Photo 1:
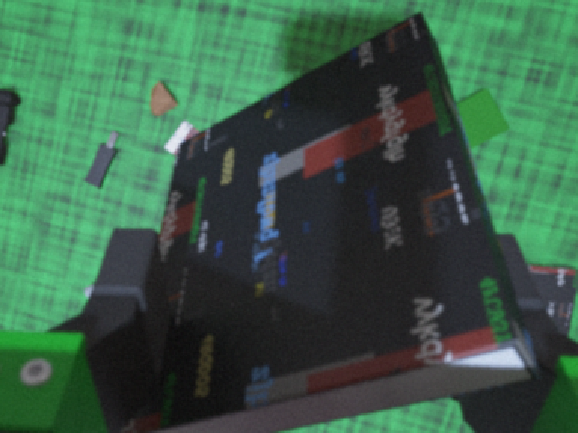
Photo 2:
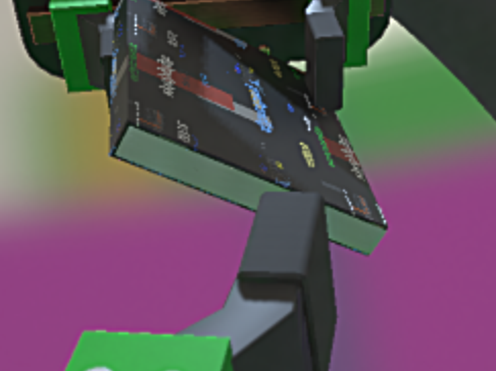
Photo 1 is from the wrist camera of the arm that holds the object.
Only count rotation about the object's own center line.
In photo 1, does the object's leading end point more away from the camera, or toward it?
away

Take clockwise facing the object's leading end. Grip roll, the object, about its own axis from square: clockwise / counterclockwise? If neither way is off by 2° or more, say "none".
clockwise

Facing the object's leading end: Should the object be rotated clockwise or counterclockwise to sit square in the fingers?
counterclockwise
